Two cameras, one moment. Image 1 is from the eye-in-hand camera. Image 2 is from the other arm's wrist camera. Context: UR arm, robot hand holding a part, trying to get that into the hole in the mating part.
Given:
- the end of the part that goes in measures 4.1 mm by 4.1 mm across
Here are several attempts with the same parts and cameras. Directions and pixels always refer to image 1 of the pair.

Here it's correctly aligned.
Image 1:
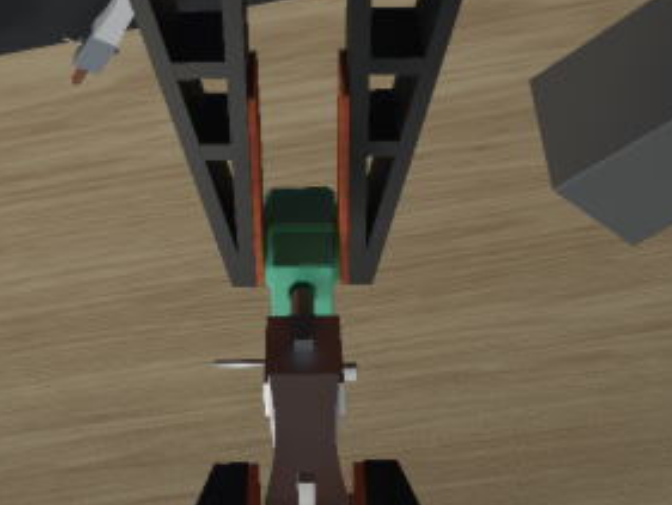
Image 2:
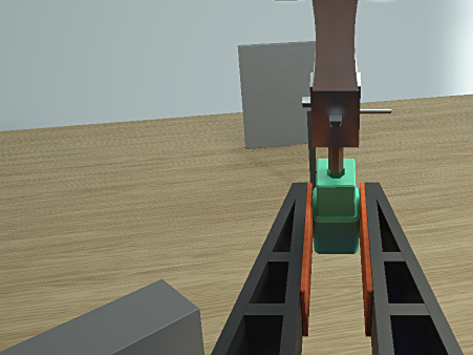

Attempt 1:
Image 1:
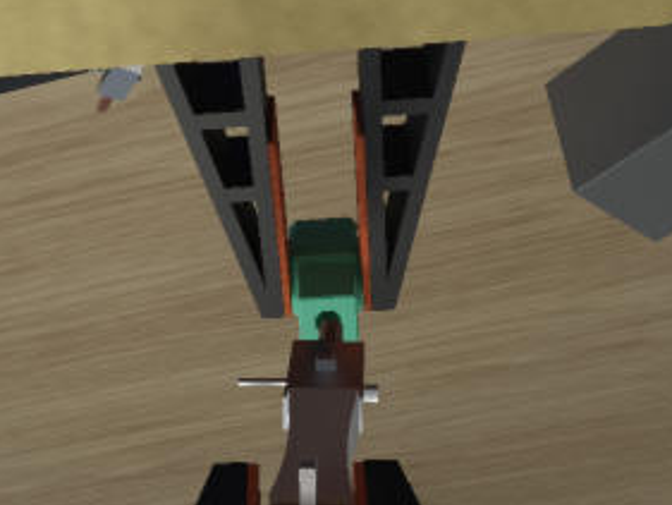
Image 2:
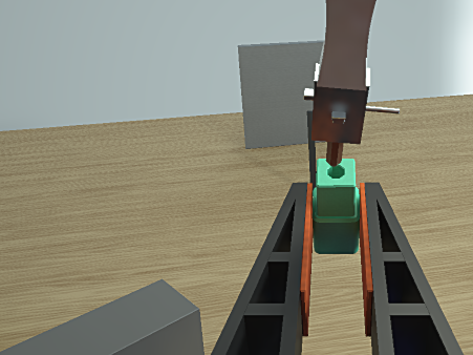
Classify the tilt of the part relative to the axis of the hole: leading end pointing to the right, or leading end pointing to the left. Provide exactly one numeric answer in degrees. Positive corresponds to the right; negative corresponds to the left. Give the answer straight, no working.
+4
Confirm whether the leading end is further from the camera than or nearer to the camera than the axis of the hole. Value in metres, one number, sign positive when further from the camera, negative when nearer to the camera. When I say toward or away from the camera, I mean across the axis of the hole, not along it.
-0.0038
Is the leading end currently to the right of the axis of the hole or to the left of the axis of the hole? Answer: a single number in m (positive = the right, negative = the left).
+0.0006
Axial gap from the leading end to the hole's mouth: 0.0072 m

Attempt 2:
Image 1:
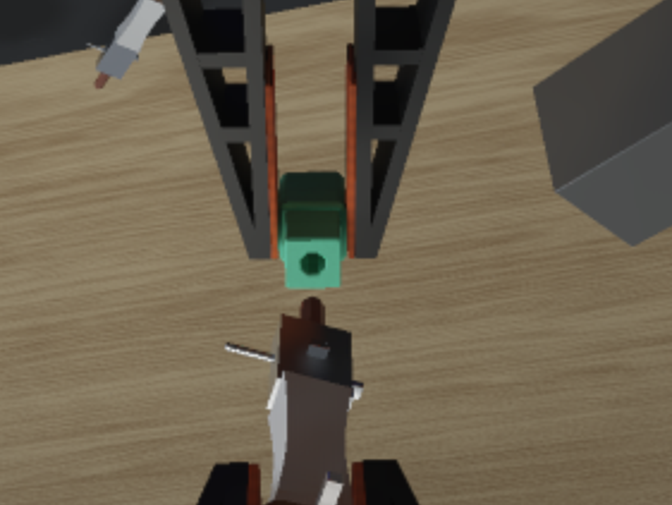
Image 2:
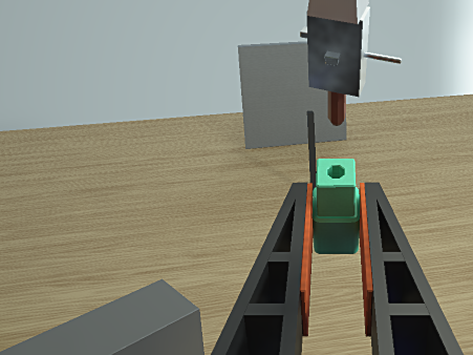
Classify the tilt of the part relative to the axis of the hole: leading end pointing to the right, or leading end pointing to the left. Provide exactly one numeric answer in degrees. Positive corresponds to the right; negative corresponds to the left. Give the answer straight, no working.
+1
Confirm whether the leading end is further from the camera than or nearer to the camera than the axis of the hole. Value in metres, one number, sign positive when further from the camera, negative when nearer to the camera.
-0.0037
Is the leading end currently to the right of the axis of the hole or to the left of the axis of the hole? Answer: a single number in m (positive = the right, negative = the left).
-0.0003
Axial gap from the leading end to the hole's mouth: 0.0213 m

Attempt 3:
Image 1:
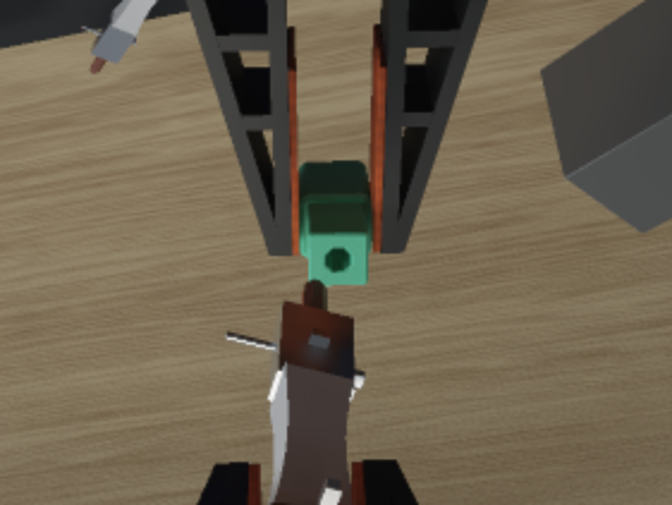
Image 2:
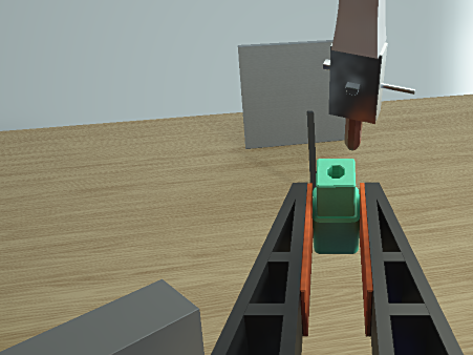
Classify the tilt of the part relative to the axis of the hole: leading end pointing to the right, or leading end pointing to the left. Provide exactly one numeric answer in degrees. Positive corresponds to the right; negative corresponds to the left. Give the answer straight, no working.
+2
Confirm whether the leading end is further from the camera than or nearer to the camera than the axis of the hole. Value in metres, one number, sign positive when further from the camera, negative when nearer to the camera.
-0.0006
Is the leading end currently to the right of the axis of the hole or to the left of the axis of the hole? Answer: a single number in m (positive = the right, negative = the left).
-0.0044
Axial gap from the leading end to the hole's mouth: 0.0097 m

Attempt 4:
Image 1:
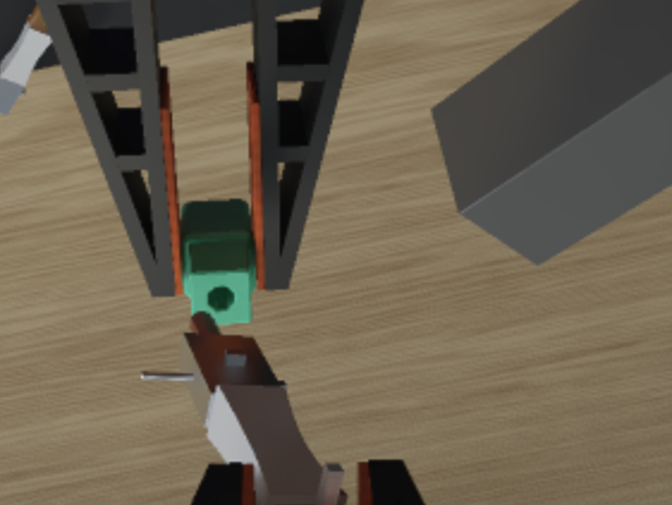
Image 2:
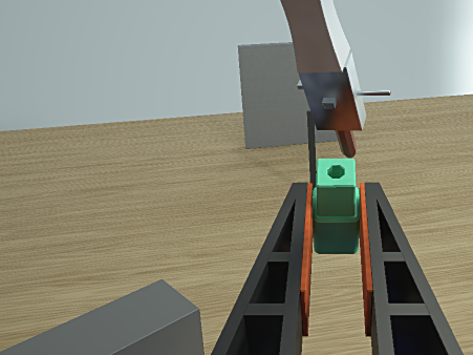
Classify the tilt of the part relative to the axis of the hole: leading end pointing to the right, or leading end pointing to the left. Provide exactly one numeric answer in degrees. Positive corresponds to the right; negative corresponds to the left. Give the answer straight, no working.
-12
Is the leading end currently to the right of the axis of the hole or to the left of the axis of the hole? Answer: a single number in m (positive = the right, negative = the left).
-0.0040
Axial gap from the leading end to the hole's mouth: 0.0066 m

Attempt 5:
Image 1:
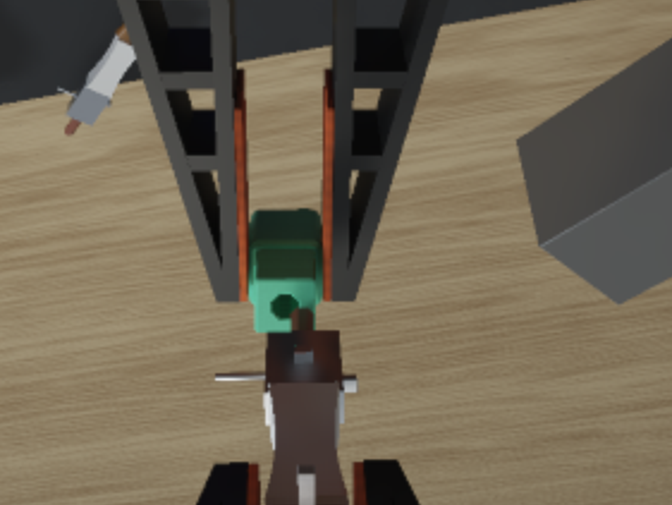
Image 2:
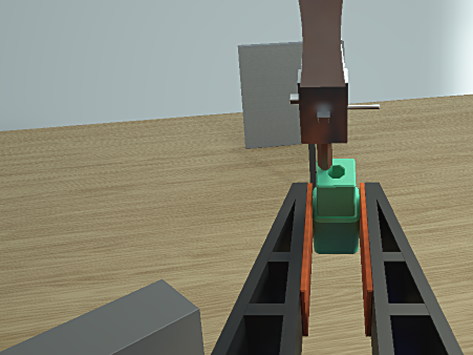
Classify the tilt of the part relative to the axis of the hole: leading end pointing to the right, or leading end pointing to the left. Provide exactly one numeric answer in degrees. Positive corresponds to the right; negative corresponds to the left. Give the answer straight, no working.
0
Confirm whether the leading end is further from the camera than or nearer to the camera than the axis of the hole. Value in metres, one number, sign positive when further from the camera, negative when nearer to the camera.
+0.0010
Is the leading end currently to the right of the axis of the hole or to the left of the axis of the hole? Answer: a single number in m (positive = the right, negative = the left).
+0.0030
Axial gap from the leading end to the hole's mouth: 0.0006 m
